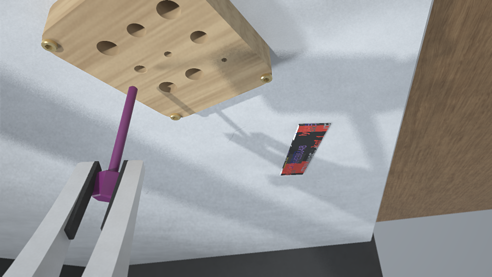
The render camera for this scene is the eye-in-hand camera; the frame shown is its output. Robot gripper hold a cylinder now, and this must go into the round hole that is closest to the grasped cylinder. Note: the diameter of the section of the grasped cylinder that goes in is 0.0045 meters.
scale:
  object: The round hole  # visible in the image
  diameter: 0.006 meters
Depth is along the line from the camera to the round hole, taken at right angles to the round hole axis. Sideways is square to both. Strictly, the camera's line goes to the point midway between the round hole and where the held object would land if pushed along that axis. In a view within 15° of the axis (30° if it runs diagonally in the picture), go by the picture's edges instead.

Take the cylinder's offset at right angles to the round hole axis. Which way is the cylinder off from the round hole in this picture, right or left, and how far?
Left, 2.5 mm

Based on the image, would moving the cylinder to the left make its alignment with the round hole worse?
Yes

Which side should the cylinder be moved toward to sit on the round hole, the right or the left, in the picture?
right

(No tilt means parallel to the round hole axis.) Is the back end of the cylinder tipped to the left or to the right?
left

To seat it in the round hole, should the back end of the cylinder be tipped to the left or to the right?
right

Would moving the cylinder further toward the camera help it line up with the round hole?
Yes
